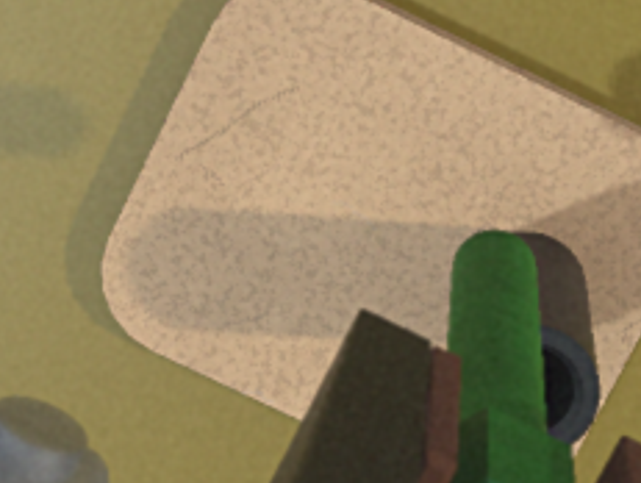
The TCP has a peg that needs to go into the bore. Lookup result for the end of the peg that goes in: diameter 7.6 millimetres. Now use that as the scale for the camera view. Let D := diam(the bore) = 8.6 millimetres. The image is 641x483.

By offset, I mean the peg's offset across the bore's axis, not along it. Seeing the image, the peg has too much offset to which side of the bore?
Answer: The left
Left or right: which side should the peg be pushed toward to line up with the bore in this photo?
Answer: right
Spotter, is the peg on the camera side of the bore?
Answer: Yes
